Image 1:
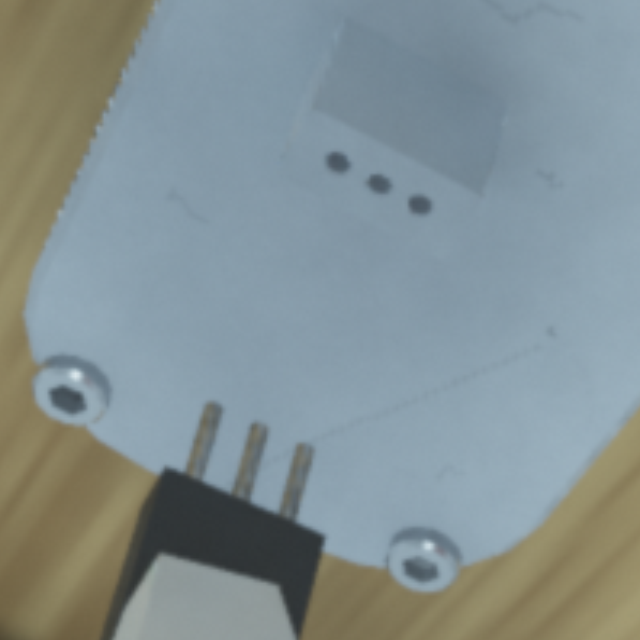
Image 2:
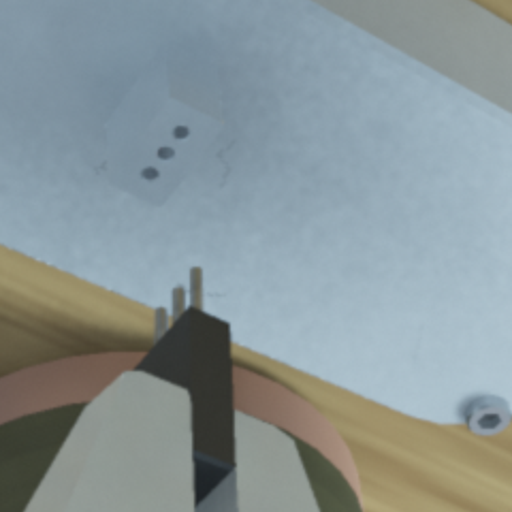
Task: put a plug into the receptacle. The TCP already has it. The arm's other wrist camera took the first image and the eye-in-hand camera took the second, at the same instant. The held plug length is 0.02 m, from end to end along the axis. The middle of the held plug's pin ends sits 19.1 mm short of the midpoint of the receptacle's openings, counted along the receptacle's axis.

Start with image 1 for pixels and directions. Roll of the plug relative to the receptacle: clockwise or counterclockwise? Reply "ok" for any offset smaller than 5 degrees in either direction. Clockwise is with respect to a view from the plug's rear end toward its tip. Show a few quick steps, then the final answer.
Across its tip, its midline runs from (205, 404) to (313, 452)
Matched to the receptacle, that would run from (205, 404) to (313, 452)
So it's rolled about 0°
So: ok
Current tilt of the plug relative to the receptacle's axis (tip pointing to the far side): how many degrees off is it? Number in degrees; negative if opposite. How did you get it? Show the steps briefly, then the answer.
If it were straight, the plug would be seen about 48° from end-on
It's seen about 50° from end-on
Its rear end leans 50 - 48 = 2° to the far side, so its tip points to the near side
So: -2
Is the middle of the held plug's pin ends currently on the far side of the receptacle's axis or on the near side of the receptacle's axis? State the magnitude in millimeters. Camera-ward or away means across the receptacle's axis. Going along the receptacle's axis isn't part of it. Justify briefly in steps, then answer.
Image 1: tip at (259, 428), receptacle at (378, 185)
Image 2: tip at (178, 291), receptacle at (165, 154)
Let g be the gap along the axis, d the offset away from image 1's camera, and s the offset to the right in image 1
s ≈ -1.8 mm
In image 1 it looks 13.2 mm out along the axis: 0.67 g + 0.74 d + 0.01 s = 13.2
In image 2 it looks 10.3 mm out along the axis: 0.62 g - 0.33 d + 0.71 s = 10.3
Solving: g = 19.0 mm, d = 0.6 mm
So: far side, 0.6 mm
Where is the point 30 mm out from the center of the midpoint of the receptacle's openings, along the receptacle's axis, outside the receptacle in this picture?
(243, 595)
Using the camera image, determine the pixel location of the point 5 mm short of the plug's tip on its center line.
(238, 503)
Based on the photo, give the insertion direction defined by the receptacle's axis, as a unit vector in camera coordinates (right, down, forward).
[0.20, -0.79, 0.58]
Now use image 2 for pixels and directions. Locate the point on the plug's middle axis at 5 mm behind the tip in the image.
(179, 338)
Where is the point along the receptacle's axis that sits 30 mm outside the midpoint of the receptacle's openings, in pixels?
(185, 412)
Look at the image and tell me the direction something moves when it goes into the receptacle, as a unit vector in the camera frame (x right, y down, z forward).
[-0.12, -0.77, 0.62]
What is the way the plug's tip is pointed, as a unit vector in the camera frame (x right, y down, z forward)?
[-0.08, -0.79, 0.60]
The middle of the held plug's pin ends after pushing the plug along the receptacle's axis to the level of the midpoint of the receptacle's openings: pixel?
(166, 135)
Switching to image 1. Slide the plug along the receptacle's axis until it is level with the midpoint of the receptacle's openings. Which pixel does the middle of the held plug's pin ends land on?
(344, 182)
